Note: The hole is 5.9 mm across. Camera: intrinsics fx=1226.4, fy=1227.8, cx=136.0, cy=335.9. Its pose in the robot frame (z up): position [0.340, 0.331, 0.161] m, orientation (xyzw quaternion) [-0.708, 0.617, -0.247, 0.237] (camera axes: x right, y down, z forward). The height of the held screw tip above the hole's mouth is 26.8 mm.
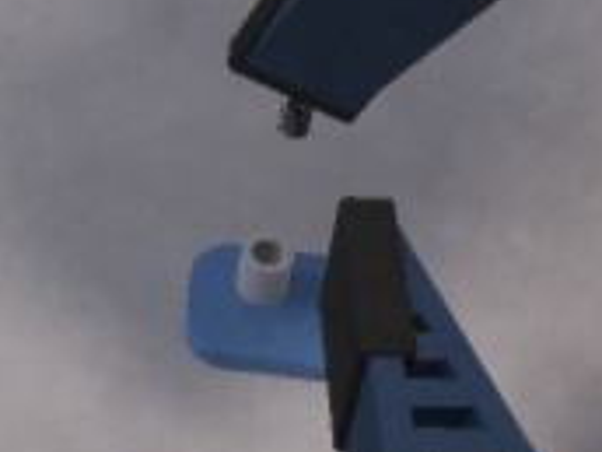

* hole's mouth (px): (268, 252)
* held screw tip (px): (292, 130)
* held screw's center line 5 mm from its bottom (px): (298, 104)
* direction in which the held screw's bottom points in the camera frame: [-0.06, 0.64, 0.76]
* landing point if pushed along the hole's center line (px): (268, 252)
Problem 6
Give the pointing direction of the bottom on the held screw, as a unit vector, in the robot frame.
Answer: [0.00, 0.00, -1.00]
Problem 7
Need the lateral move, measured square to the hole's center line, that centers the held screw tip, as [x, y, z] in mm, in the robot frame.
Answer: [0.0, 0.0, 0.0]
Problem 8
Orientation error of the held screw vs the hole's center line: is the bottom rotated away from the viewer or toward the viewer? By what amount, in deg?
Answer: Hard to tell from this view: probably between 6 deg toward and 31 deg away. A closer look or another angle would help.
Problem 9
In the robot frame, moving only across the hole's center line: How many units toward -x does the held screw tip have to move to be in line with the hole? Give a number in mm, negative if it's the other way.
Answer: 0.0
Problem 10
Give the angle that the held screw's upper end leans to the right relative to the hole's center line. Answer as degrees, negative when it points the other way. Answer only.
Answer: 0
